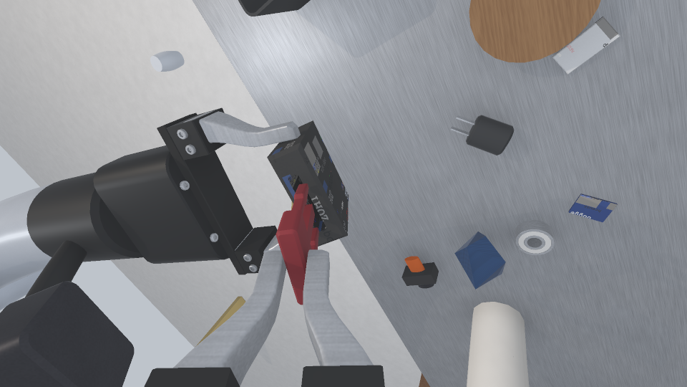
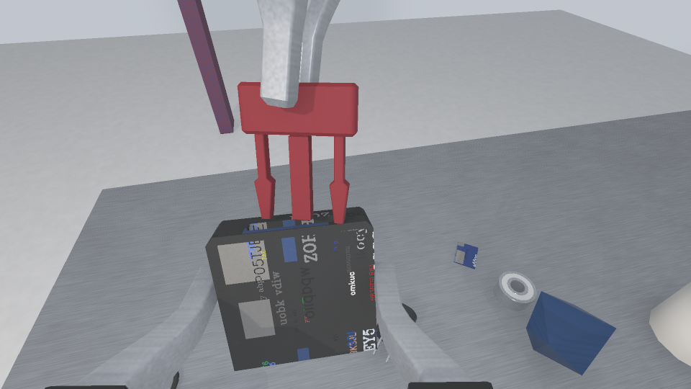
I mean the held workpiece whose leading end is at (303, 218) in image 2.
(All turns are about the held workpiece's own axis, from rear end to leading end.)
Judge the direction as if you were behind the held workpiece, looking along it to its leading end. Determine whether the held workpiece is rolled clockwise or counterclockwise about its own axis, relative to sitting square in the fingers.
counterclockwise

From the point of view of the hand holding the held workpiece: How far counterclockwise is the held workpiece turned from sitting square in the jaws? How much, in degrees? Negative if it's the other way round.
+7

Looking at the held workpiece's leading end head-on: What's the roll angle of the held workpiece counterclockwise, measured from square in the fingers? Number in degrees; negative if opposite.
-7

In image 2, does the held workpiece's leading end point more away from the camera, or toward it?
away
